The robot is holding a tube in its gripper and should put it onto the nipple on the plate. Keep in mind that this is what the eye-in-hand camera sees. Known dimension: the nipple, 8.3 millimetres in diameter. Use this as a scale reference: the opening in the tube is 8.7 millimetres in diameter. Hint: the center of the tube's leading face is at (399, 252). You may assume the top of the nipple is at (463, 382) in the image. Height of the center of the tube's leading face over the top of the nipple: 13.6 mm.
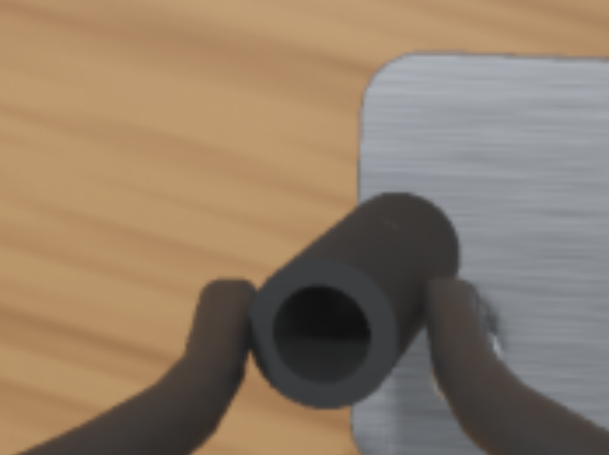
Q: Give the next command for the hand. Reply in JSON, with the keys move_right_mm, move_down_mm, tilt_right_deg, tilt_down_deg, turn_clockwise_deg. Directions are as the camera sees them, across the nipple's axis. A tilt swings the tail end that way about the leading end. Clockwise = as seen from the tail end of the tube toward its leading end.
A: {"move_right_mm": 6.4, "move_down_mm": 17.6, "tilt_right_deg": 6, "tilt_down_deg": -2, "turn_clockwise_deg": 0}
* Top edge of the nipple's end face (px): (464, 355)
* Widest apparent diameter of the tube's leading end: 125 px
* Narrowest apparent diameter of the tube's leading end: 119 px
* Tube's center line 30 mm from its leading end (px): (333, 322)
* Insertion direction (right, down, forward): [0.13, -0.11, 0.98]
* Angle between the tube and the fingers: 15°
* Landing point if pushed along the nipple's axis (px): (410, 232)
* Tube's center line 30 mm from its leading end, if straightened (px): (368, 312)
